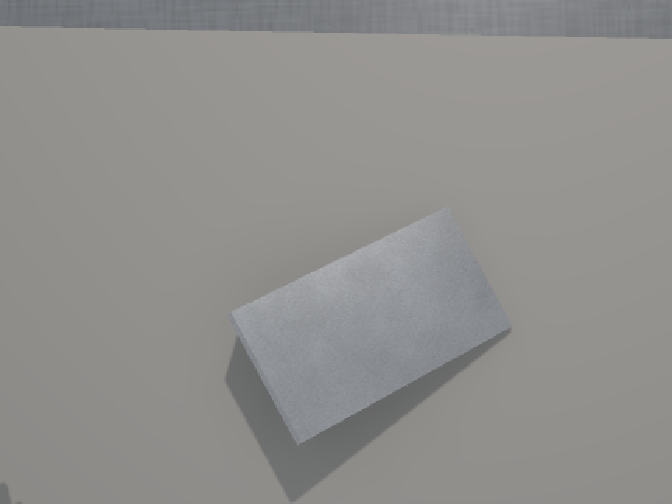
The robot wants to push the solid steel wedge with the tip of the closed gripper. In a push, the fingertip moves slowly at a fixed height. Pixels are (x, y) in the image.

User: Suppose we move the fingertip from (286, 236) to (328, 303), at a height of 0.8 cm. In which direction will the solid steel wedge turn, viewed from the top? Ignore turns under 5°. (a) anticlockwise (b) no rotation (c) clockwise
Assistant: b
